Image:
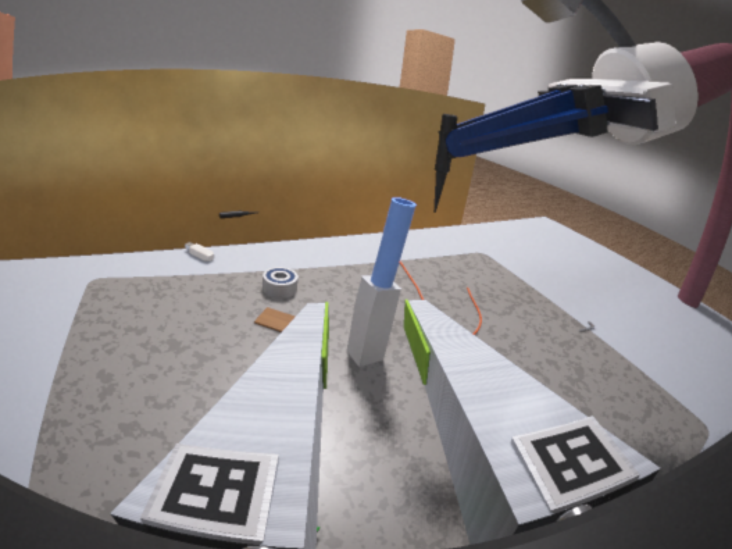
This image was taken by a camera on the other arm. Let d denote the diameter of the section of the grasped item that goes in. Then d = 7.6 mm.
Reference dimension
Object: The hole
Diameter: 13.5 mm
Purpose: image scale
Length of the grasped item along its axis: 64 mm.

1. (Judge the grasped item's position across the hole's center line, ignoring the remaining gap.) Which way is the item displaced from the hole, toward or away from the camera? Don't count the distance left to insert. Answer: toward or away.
toward
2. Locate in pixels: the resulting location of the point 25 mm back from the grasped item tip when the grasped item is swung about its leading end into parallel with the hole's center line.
(445, 175)
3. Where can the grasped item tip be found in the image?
(434, 212)
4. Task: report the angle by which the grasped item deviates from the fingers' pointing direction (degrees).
67
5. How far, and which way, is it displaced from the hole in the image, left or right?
22.1 mm right
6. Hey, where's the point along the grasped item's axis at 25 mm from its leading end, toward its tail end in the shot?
(441, 174)
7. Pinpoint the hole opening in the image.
(403, 201)
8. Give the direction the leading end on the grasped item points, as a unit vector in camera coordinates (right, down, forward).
[-0.09, 0.94, 0.33]
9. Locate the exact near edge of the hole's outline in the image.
(402, 203)
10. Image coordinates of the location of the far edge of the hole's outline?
(404, 199)
